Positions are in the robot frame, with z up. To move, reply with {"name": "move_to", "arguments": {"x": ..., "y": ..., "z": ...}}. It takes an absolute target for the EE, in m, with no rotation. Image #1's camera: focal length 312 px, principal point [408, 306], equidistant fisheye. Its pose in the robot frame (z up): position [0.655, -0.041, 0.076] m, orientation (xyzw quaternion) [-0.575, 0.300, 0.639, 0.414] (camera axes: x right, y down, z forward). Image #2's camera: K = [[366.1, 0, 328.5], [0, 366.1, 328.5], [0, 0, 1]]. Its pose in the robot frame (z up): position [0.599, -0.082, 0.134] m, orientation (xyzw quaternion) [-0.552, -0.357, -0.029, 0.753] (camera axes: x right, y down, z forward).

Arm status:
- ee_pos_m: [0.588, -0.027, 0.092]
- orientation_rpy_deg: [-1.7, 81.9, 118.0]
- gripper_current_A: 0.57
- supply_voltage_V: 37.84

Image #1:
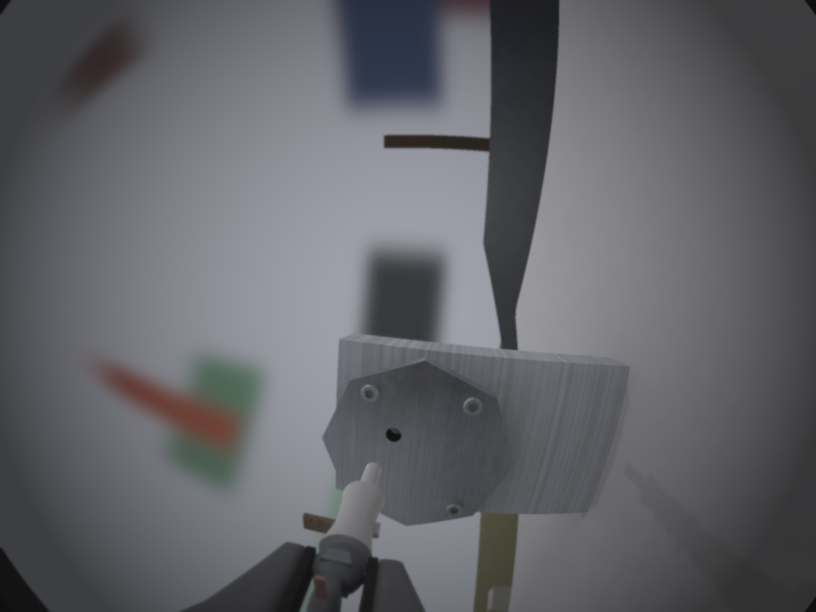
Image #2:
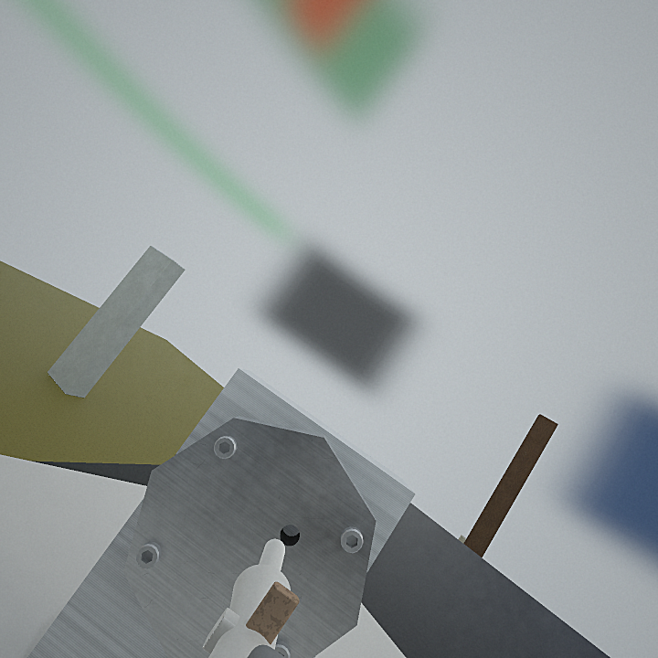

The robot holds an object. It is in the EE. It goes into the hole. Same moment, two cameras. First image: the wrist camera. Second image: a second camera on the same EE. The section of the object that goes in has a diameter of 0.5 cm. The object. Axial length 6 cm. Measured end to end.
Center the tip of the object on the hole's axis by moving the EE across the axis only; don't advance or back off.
{"name": "move_to", "arguments": {"x": 0.591, "y": -0.025, "z": 0.090}}

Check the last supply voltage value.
37.84 V
